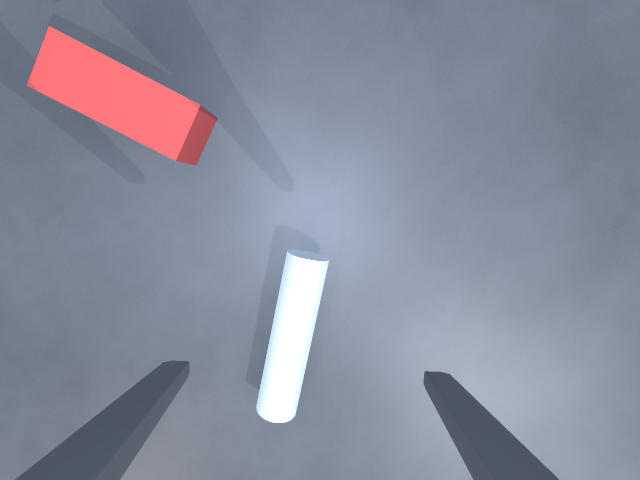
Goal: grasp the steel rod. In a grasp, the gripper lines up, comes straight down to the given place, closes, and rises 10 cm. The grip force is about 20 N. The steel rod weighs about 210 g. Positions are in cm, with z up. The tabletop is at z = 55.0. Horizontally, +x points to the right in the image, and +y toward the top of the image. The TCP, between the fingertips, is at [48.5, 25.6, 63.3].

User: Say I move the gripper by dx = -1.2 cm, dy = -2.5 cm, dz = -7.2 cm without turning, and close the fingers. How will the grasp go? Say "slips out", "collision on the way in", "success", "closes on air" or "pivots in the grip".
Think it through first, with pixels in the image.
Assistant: Open fingertips: [223, 339] and [352, 345]
Their height above the table: 1.1 cm
Way in: clear.
The fingers overlap it by 1.0 cm from their tips.
Width at the pads: 2.0 cm
Once gripped, the pads press on it about 10° from head-on.
Weight: about 210 g
Center of mass: [291, 334], 0.4 cm horizontally from the middle of where it's gripped
The pads can hold that.
Answer: success

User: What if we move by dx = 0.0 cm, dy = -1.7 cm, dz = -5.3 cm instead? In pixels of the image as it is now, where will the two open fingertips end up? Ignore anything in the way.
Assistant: [237, 342] and [383, 348]

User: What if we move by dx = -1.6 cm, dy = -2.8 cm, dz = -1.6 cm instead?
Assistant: [164, 423] and [357, 430]

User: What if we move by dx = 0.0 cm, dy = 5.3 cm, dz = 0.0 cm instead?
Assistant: [177, 170] and [433, 183]
